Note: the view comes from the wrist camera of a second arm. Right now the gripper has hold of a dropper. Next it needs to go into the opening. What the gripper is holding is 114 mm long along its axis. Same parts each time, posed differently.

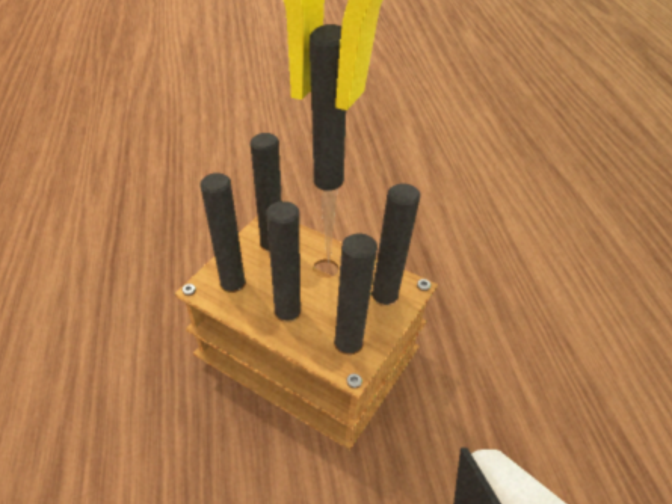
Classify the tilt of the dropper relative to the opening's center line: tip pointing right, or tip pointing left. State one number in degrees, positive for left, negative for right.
-2

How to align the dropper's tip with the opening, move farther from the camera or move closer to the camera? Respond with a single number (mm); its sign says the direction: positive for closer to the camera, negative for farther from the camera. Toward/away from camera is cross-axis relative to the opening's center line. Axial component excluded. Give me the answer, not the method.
3.6
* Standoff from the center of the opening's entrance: 0.2 mm

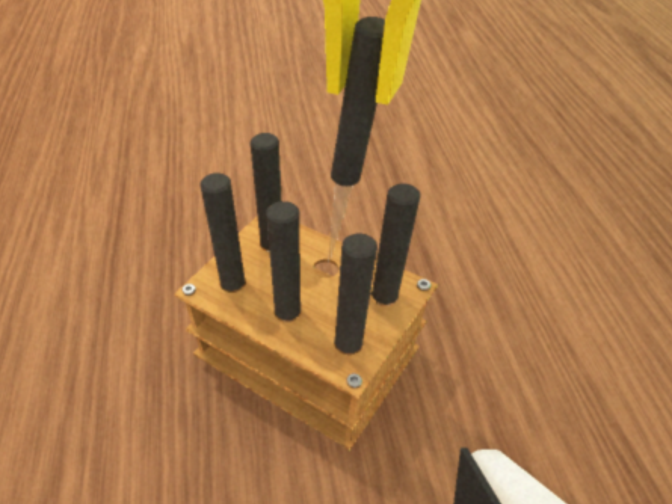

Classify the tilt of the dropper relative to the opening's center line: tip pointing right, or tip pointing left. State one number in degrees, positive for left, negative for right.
6

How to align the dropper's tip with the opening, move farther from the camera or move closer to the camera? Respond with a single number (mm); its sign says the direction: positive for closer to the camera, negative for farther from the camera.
3.9
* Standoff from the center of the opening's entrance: 0.8 mm

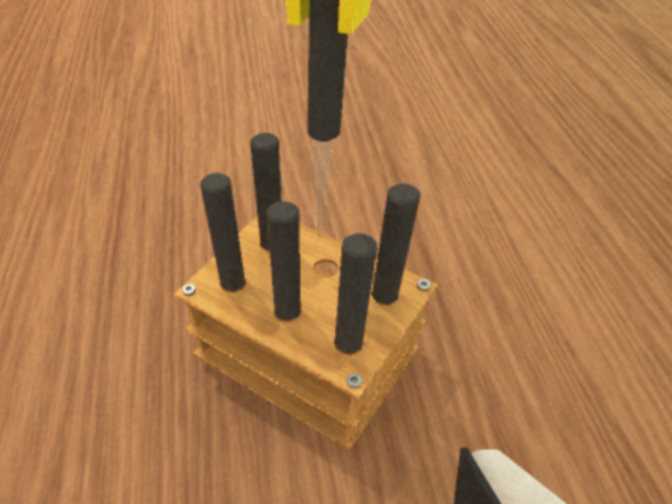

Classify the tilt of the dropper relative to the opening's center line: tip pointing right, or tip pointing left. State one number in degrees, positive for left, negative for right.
1

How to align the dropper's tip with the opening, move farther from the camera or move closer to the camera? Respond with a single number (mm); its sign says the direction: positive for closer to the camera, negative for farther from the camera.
-2.8
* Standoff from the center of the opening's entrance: 24.3 mm

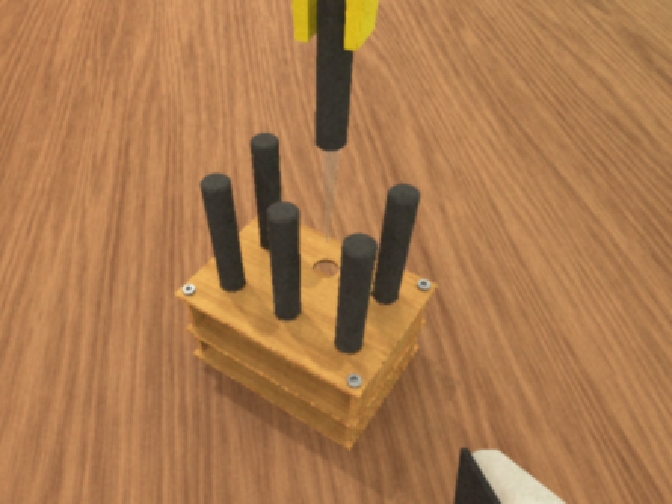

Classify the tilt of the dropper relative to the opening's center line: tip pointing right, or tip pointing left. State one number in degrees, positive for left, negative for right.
0

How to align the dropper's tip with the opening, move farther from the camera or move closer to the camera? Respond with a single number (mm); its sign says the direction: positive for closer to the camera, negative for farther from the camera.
0.0
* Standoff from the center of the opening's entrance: 18.1 mm

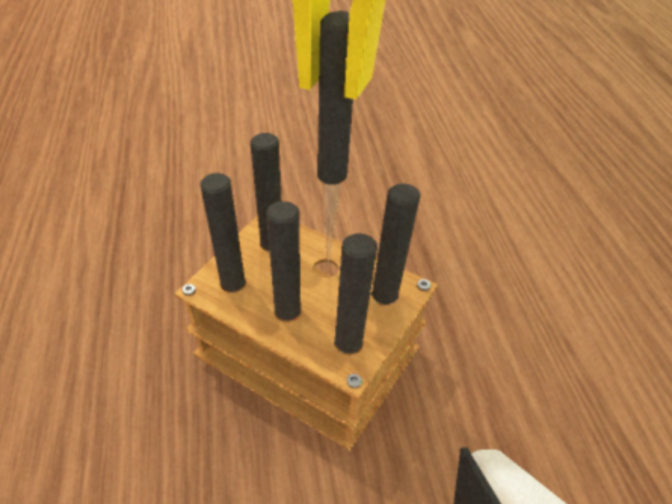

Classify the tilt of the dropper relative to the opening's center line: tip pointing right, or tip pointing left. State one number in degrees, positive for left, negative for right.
0

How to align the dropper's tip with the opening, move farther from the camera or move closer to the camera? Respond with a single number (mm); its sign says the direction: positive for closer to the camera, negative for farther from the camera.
1.0
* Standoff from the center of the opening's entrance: 1.7 mm

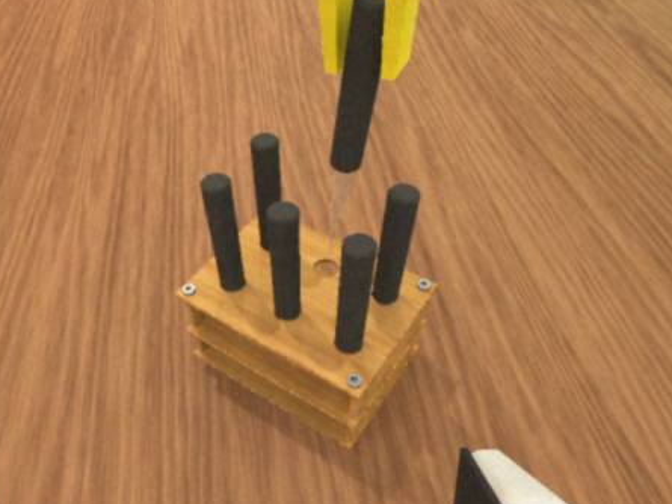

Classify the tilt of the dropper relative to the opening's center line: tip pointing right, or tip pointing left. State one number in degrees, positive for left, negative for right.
5

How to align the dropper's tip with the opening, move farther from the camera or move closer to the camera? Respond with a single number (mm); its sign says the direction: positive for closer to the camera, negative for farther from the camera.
-1.4
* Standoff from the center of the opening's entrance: 12.8 mm

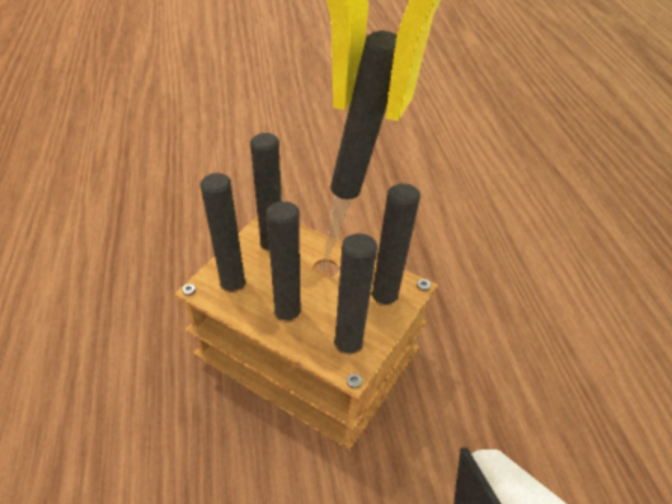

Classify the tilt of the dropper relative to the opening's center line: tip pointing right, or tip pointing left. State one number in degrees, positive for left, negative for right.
9

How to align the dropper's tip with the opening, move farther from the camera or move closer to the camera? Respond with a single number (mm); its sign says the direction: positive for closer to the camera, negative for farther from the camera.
-3.2
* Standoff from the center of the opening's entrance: 1.5 mm

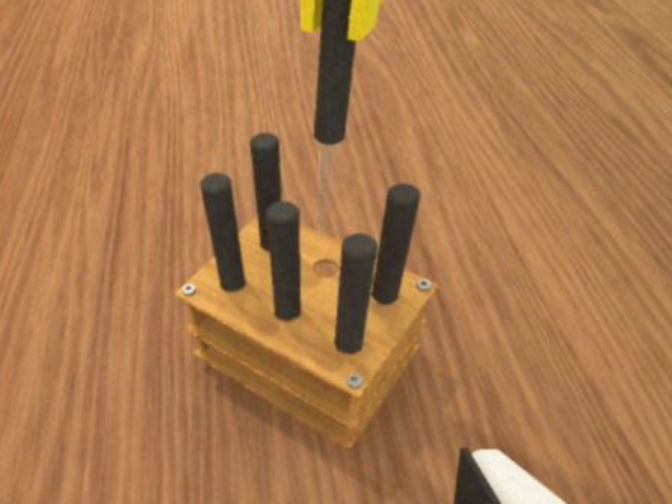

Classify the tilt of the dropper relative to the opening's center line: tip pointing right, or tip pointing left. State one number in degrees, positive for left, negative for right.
3

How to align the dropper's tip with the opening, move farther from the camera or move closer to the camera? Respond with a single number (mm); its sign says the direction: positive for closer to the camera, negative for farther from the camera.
3.6
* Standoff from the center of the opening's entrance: 15.5 mm
